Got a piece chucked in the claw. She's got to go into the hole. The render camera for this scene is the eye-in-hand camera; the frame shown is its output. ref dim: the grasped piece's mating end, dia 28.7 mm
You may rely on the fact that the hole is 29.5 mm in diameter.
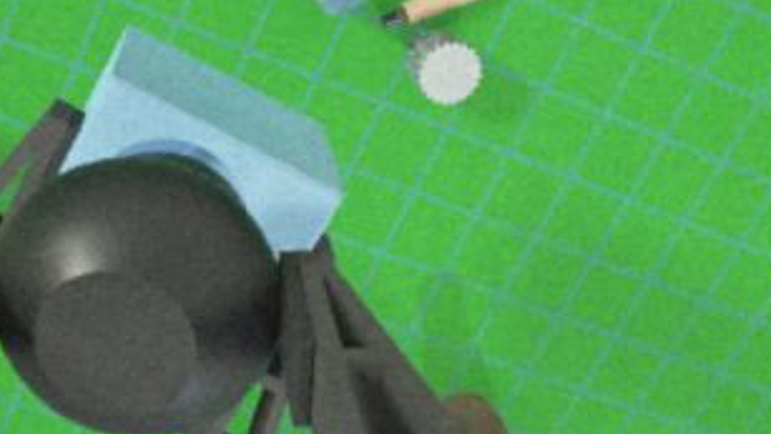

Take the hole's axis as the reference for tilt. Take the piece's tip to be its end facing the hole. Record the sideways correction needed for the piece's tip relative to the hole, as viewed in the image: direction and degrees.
Left, 8°
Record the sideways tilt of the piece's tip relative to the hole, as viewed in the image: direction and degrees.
Right, 8°
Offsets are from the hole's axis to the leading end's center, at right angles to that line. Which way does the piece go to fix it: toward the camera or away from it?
Away from the camera, 5.6 mm.
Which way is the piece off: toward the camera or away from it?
Toward the camera, 5.6 mm.
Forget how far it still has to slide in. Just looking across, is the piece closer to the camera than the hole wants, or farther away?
closer
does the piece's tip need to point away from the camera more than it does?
yes
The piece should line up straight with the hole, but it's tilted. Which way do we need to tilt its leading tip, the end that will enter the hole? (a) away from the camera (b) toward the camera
a
